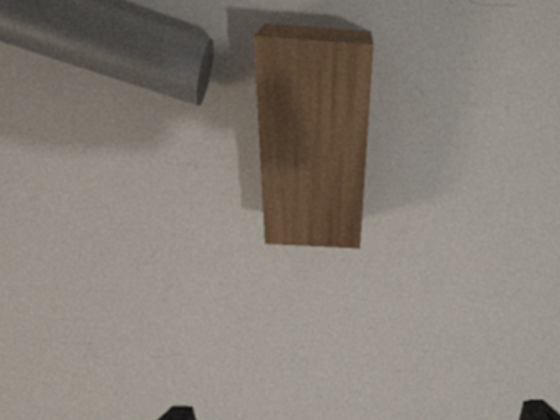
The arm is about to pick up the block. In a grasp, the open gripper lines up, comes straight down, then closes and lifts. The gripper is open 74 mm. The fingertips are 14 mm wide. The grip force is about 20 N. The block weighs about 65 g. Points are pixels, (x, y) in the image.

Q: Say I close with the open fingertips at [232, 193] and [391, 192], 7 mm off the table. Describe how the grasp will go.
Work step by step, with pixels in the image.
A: Way in: clear.
The fingers overlap it by 24 mm from their tips.
Width at the pads: 43 mm
Once gripped, the pads press on it about 5° from head-on.
Weight: about 65 g
Center of mass: [315, 142], 26 mm horizontally from the middle of where it's gripped
The pads can hold that.
Answer: It's held firmly, and lifts cleanly.
